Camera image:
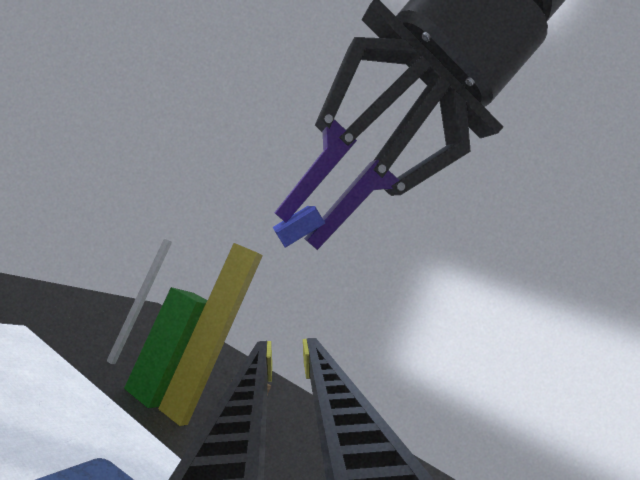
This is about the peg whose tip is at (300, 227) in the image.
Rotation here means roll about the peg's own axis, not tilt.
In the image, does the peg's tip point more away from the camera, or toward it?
toward

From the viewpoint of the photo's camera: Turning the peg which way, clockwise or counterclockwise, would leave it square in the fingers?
counterclockwise

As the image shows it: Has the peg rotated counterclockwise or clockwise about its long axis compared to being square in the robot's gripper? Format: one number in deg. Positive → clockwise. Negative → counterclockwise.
+18
